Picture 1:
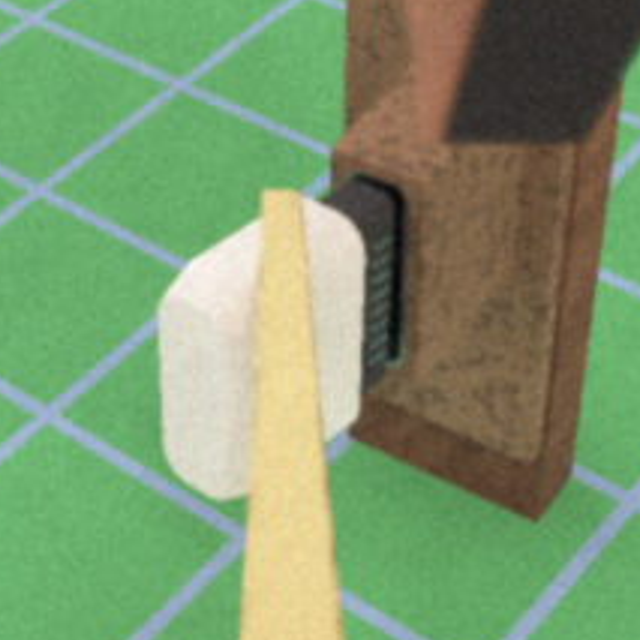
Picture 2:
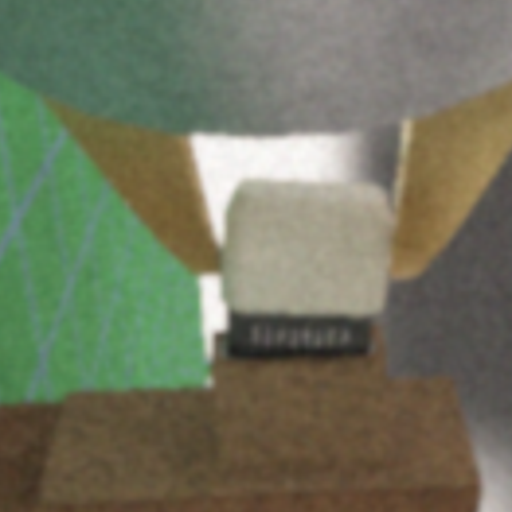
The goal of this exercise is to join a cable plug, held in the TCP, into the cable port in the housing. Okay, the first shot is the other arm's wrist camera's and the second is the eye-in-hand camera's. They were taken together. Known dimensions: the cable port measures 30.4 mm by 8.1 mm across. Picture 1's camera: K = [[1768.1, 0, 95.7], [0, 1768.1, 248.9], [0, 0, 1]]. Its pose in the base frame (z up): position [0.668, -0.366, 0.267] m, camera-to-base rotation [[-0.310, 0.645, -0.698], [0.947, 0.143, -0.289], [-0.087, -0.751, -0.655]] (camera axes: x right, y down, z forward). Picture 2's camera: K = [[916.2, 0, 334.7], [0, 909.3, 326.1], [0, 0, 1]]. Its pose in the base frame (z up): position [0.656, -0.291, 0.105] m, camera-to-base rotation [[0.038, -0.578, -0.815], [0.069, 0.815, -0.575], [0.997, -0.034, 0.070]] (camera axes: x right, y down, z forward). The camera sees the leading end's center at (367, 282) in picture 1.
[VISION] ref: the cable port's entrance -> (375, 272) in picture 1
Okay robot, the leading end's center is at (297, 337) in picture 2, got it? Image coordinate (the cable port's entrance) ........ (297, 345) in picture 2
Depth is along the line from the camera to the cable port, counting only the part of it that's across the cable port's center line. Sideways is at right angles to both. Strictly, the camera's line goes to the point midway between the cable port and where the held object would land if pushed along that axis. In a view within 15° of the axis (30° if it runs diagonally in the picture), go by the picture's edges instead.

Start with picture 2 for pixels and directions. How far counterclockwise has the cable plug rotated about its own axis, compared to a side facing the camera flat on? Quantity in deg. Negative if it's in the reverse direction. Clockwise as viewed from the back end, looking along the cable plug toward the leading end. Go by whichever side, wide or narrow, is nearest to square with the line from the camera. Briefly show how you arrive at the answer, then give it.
Across its leading end, its midline runs from (224, 335) to (368, 339)
Square to the camera, that would run from (224, 331) to (369, 344)
So it's rolled about 8° counterclockwise
Answer: +8

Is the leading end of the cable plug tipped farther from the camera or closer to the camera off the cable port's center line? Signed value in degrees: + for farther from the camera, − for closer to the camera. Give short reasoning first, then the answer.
If it were straight, the cable plug would be seen about 54° from end-on
It's seen about 63° from end-on
Its back end leans 63 - 54 = 9° farther from the camera, so its leading end points closer to the camera
Answer: -9

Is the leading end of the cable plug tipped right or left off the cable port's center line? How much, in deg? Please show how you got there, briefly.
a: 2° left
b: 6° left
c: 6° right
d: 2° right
Leading end at (297, 337)
30 mm back along its center line: (310, 200)
If it were straight, that would be at (295, 210)
The difference has a component of 15.0 px right
At about 5.26 px/mm, that's 15.0 / 5.26 = 2.9 mm
Its back end leans asin(2.9 / 30) = 6° that way, so its leading end points left
Answer: b

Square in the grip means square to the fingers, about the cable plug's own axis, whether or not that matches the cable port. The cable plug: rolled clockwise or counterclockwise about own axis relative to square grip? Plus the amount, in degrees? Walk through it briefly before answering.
Across its leading end, its midline runs from (224, 335) to (368, 339)
Square in the fingers, that would run from (224, 331) to (369, 344)
So it's rolled about 8° counterclockwise
Answer: Counterclockwise, 8°
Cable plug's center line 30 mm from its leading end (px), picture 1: (208, 391)
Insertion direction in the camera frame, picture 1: [0.60, -0.56, 0.57]
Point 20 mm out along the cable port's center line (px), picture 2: (296, 264)
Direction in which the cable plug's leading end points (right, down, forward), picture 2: [-0.10, 0.89, 0.44]
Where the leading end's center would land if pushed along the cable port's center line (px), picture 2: (297, 345)
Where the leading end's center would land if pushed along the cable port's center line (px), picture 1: (375, 273)
